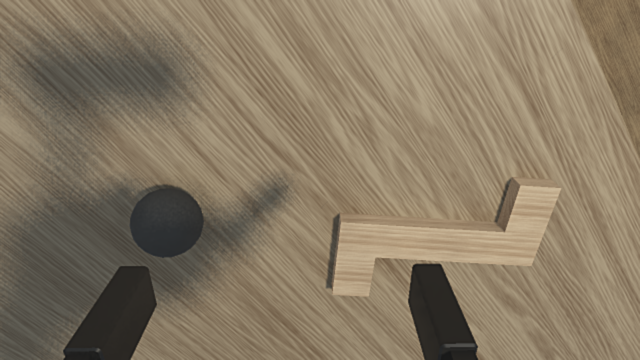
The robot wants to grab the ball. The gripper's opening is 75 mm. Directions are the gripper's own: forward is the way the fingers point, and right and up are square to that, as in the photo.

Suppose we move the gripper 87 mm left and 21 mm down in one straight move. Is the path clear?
Yes.

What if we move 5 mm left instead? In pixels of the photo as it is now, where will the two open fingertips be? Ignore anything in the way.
(135, 286) and (391, 283)

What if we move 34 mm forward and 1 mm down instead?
(186, 226) and (390, 224)

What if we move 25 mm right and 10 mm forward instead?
(244, 263) and (481, 261)

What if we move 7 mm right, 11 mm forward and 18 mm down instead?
(197, 305) and (419, 303)

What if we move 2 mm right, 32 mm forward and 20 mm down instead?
(196, 269) and (391, 268)

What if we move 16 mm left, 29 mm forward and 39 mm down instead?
(158, 312) and (346, 310)

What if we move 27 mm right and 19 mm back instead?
(233, 337) and (531, 334)
